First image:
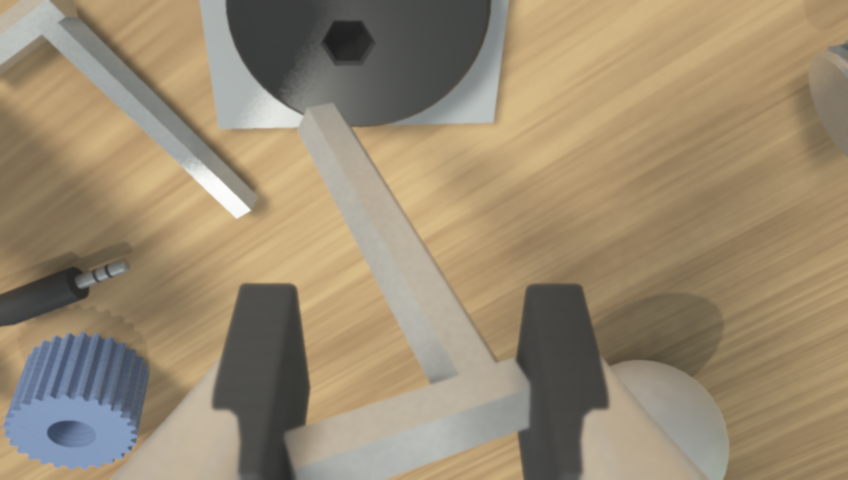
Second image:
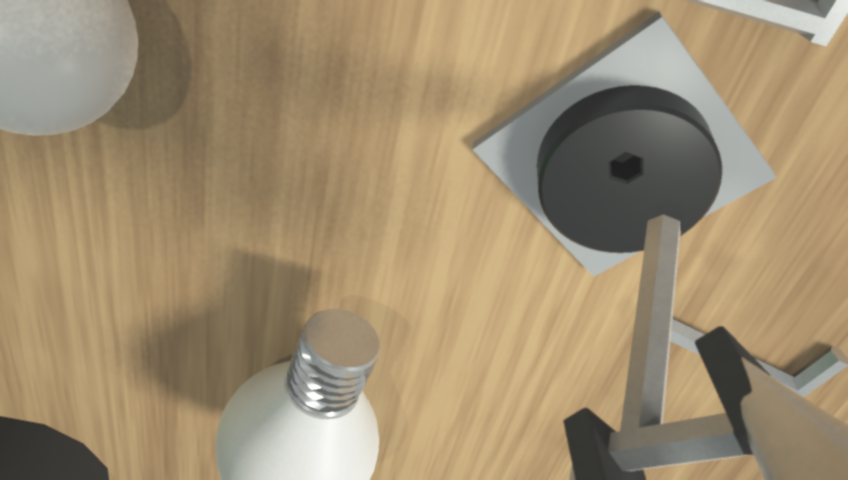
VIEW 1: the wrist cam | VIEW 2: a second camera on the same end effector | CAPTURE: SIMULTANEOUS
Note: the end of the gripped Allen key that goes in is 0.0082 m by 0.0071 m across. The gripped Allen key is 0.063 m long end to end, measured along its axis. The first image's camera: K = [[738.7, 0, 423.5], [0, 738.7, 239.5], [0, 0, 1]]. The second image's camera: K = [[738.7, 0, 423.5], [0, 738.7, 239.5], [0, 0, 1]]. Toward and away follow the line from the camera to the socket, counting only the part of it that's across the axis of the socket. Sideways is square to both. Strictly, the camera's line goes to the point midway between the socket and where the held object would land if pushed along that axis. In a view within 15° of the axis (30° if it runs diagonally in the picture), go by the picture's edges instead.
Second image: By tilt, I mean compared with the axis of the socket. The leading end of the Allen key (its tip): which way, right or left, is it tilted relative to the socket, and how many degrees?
Right, 15°
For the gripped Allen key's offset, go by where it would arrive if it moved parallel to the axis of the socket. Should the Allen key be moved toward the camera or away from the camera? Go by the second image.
away from the camera
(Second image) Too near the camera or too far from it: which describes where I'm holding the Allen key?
Too near the camera.
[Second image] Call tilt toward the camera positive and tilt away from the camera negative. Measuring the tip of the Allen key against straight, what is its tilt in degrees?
+5°
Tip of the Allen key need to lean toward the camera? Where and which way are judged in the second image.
No
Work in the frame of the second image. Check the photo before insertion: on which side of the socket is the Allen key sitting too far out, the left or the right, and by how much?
The right, 5.6 mm
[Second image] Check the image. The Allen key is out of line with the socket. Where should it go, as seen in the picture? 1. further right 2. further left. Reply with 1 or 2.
2
